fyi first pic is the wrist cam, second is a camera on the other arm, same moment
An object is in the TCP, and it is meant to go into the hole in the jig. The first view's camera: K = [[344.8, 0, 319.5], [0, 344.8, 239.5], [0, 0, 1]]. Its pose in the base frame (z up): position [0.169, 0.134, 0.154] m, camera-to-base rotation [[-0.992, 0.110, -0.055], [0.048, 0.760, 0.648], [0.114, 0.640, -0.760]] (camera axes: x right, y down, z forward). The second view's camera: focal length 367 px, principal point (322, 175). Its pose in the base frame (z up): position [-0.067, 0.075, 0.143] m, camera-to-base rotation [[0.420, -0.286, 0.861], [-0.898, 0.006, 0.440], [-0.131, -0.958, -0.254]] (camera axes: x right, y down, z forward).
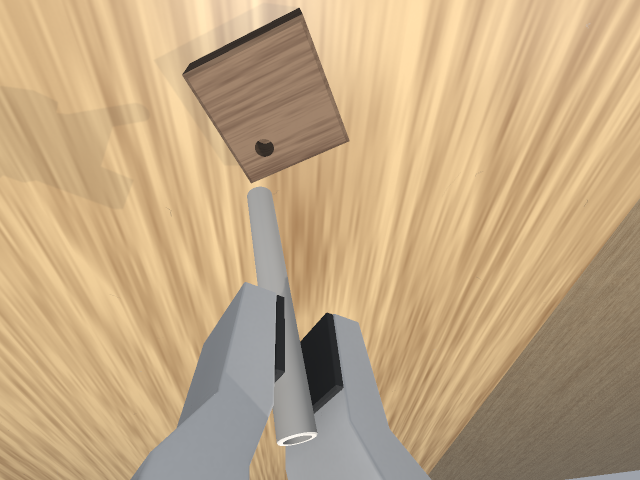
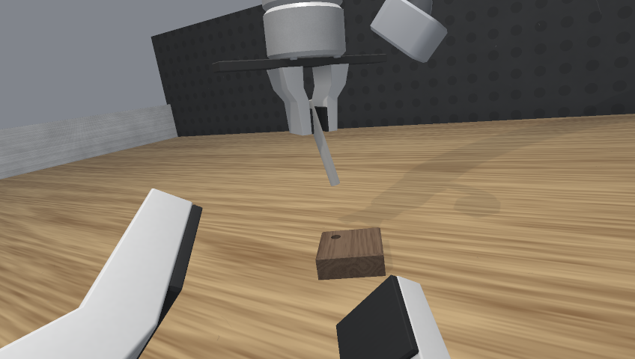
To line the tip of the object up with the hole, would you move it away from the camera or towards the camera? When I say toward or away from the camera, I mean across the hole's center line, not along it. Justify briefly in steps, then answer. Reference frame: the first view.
The first view: tip at (259, 196), hole at (264, 148)
The second view: tip at (335, 183), hole at (335, 236)
Let g be the gap along the axis, d the offset away from the first view's camera, and s the offset to the right in the first view
s ≈ -1.2 mm
In the first view it looks 14.3 mm out along the axis: 0.42 g + 0.91 d + 0.01 s = 14.3
In the second view it looks 40.2 mm out along the axis: 0.91 g + 0.25 d - 0.33 s = 40.2
Solving: g = 45.1 mm, d = -5.1 mm
=> away

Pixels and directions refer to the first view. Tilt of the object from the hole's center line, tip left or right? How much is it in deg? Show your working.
Tip at (259, 196)
50 mm back along its center line: (284, 352)
If it were straight, that would be at (254, 336)
The difference has a component of 30.8 px right
At about 4.97 px/mm, that's 30.8 / 4.97 = 6.2 mm
Its back end leans asin(6.2 / 50) = 7° that way, so its tip points left
=> left, 7°

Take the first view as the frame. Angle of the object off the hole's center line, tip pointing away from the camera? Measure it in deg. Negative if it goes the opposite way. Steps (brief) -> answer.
If it were straight, the object would be seen about 33° from end-on
It's seen about 42° from end-on
Its back end leans 42 - 33 = 9° away from the camera, so its tip points towards the camera
=> -9

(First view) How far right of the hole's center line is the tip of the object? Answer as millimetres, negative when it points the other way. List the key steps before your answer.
Tip at (259, 196), hole at (264, 148)
Gap along the axis ≈ 45.1 mm
Pushed straight in, it lands at (261, 135)
Its miss has a component of 3.0 px left
Scale that way ≈ 2.49 px/mm
Offset = 3.0 / 2.49 = 1.2 mm
=> -1.2
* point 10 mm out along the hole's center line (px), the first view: (264, 159)
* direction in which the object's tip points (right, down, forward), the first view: [-0.21, -0.75, 0.63]
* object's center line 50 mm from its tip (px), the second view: (314, 122)
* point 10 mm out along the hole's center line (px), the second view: (334, 225)
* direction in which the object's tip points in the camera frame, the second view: [0.32, 0.91, 0.26]
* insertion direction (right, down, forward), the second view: [0.13, 0.96, 0.25]
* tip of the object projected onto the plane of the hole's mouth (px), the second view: (342, 237)
